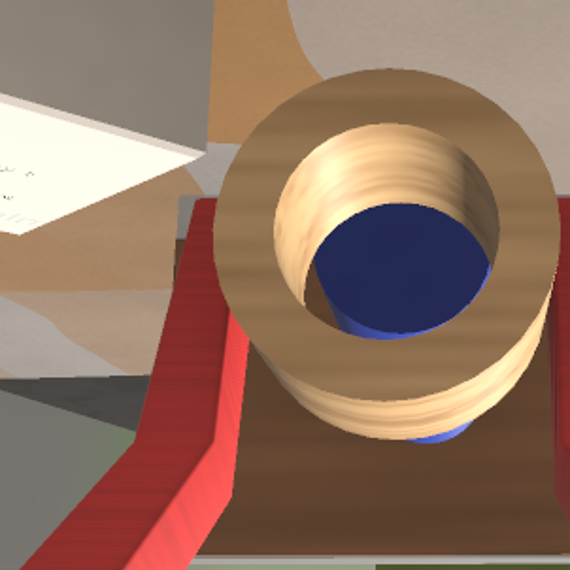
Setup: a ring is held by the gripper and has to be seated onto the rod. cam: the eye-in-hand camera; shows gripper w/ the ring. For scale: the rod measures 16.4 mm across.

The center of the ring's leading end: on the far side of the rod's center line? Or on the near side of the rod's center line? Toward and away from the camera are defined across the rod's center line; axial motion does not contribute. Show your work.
Leading end at [399, 293], rod at [402, 246]
Gap along the axis ≈ 4.1 mm
Pushed straight on, it lands at [401, 304]
Its miss has a component of 57.0 px to the near side
Scale that way ≈ 10.59 px/mm
Offset = 57.0 / 10.59 = 5.4 mm
=> Near side
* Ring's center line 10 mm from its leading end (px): [393, 262]
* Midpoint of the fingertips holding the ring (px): [398, 235]
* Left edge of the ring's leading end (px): [254, 321]
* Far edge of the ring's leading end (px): [373, 157]
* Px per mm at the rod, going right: 10.9
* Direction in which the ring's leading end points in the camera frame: [0.00, 0.27, 0.96]
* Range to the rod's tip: 12.6 cm
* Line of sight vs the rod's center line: 17 degrees
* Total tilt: 0 degrees
